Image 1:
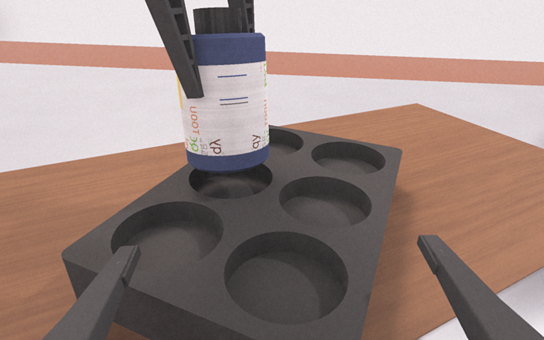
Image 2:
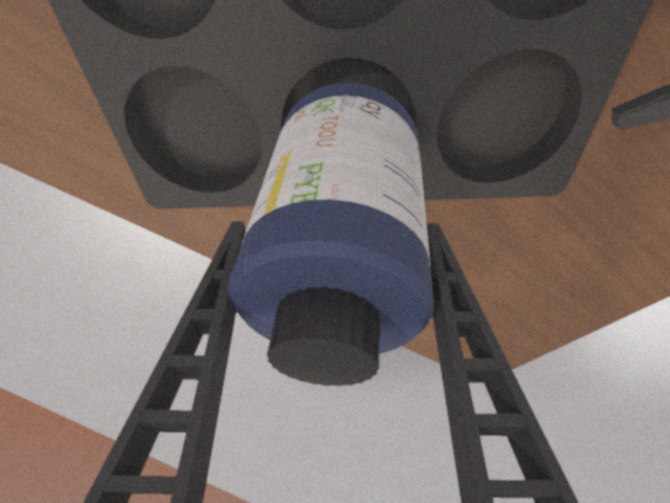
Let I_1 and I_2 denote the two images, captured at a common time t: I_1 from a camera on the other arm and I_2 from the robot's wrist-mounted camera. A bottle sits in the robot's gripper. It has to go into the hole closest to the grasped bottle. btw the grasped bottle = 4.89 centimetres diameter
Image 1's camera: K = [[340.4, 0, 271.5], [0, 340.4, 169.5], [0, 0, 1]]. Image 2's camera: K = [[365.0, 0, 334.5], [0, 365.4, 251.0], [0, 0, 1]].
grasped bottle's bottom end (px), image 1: (229, 159)
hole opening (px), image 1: (231, 175)
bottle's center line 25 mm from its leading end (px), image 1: (225, 118)
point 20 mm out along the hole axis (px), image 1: (230, 146)
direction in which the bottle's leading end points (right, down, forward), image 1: [0.03, 0.93, 0.36]
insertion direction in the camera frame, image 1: [-0.03, 0.88, 0.48]
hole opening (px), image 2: (348, 130)
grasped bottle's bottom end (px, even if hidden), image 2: (349, 147)
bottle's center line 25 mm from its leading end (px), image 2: (343, 192)
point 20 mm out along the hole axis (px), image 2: (349, 156)
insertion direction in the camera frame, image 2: [0.01, -0.69, 0.73]
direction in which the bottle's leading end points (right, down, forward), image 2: [0.10, -0.76, 0.65]
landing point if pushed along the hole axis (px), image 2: (348, 133)
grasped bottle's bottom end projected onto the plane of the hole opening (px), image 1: (229, 175)
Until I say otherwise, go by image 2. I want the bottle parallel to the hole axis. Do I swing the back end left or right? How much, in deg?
5 degrees right
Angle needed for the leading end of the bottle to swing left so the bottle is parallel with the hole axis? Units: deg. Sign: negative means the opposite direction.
+5
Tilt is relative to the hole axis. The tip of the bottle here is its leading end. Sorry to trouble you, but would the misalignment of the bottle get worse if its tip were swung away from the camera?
No
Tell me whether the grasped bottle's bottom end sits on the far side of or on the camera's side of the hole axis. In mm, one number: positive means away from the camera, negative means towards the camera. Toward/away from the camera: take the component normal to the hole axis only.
+1
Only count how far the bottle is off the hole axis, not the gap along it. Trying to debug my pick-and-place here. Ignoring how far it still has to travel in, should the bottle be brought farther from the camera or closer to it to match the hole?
Closer
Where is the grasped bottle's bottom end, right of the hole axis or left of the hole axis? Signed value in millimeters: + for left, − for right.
0
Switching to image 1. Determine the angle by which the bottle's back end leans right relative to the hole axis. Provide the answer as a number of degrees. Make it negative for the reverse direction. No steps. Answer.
-2
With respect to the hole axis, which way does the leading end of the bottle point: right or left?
right
